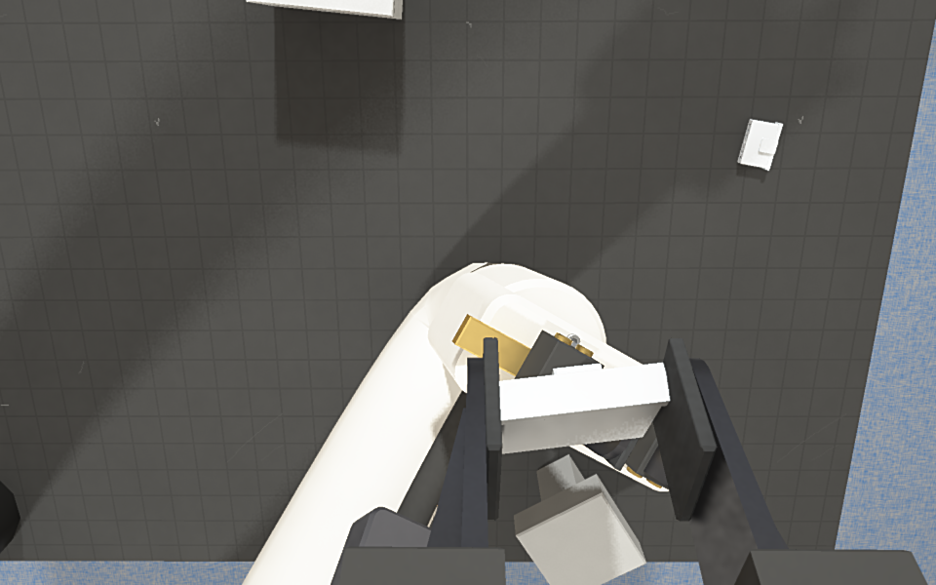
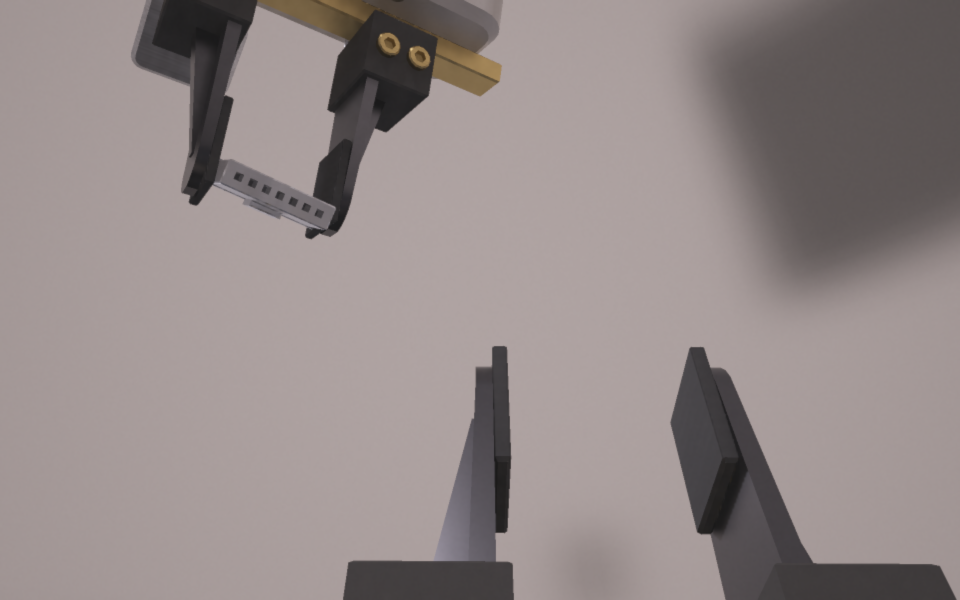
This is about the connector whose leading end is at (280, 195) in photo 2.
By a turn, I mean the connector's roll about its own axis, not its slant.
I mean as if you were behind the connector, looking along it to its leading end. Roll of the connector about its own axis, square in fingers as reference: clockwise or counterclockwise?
Counterclockwise
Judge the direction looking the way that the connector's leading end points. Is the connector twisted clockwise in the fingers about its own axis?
No
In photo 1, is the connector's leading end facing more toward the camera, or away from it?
Away
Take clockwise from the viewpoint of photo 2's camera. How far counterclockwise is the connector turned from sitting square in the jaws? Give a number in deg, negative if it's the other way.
-7
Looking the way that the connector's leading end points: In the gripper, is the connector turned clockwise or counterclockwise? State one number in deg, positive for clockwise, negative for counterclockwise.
-7
